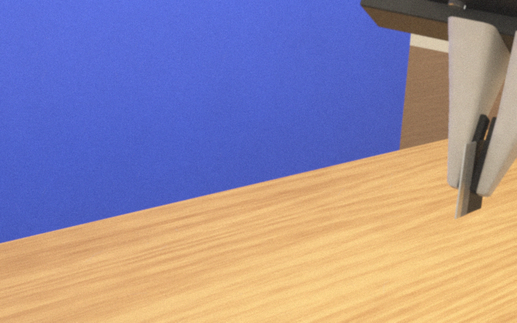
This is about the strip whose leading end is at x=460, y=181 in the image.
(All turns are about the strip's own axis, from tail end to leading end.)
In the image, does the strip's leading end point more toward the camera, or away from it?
Toward
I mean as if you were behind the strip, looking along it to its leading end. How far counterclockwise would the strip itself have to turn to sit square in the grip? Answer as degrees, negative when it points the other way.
5
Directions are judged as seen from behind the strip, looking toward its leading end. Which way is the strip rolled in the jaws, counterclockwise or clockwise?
Clockwise
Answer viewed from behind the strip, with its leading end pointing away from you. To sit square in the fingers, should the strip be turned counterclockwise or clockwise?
Counterclockwise
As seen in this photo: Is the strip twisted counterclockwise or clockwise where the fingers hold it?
Counterclockwise
